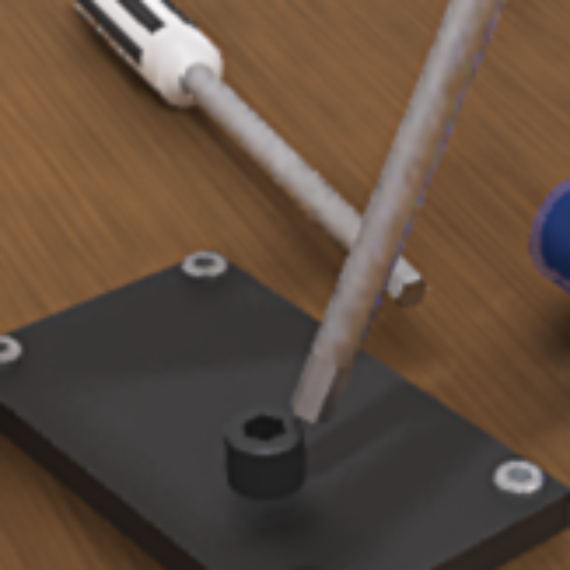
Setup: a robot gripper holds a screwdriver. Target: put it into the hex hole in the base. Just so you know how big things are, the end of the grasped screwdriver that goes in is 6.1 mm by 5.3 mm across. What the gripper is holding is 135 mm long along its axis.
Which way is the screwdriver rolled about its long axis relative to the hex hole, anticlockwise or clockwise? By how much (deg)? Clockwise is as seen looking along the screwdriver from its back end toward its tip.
Can't tell exactly from this view: somewhere between 11.0° clockwise and 21.0° anticlockwise. A closer look or another angle would help.
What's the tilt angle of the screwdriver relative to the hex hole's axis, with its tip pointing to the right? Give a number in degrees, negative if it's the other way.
-20.5
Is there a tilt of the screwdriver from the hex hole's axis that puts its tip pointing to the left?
yes
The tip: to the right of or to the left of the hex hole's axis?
right
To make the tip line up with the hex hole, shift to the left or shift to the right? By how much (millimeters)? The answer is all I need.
left, 6 mm
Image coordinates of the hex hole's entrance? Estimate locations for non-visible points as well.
[264, 427]
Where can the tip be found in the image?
[310, 413]
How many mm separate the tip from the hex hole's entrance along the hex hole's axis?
3 mm
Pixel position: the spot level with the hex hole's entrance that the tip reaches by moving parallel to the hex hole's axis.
[310, 431]
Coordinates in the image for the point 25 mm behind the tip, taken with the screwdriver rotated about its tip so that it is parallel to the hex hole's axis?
[304, 253]
